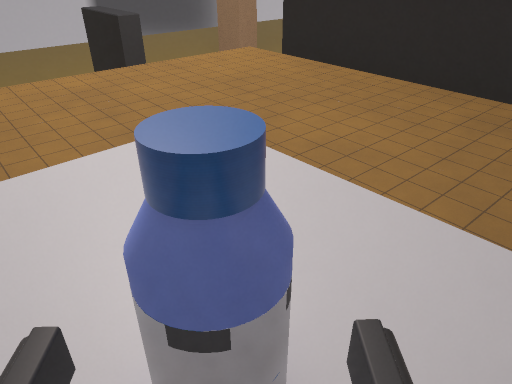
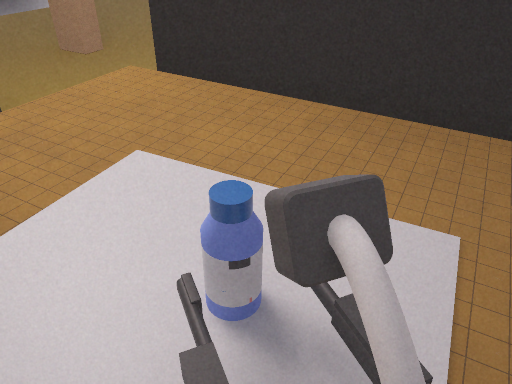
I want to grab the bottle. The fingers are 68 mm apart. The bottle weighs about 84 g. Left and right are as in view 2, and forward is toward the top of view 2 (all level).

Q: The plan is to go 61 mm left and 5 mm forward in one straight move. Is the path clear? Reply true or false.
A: false
